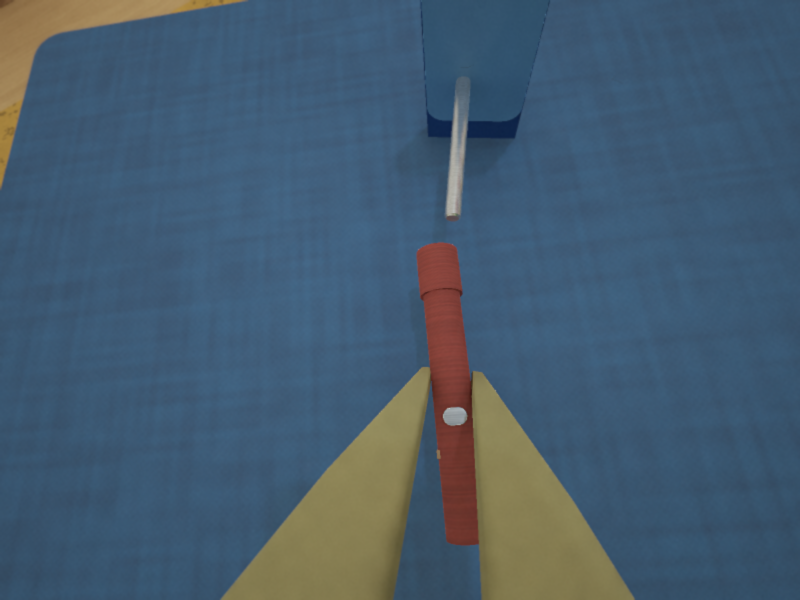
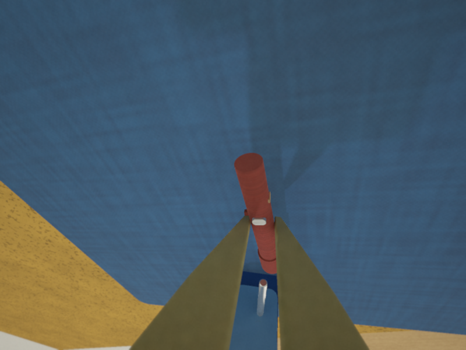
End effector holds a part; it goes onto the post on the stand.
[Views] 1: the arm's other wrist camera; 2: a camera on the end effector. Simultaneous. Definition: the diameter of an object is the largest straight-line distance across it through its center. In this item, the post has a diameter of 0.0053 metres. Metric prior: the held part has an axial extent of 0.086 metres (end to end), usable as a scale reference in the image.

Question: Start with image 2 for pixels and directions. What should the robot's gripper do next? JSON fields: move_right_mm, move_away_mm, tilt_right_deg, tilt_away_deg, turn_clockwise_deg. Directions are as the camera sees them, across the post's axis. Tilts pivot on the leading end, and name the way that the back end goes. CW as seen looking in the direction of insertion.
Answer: {"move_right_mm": -3.9, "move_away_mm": -10.1, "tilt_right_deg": 10, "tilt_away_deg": 3, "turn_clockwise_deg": 0}
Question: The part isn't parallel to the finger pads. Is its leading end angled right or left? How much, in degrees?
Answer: 10.0° right
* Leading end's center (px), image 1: (436, 251)
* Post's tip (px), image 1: (452, 218)
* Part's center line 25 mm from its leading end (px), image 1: (444, 322)
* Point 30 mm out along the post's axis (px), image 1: (445, 307)
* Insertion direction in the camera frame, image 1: [0.11, -0.96, 0.27]
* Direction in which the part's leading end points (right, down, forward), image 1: [-0.07, -0.94, 0.33]
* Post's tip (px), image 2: (263, 282)
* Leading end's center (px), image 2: (272, 263)
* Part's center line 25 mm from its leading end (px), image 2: (267, 242)
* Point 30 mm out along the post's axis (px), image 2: (266, 258)
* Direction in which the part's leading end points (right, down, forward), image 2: [0.22, 0.73, 0.65]
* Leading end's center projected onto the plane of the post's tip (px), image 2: (271, 269)
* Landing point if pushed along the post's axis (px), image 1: (438, 231)
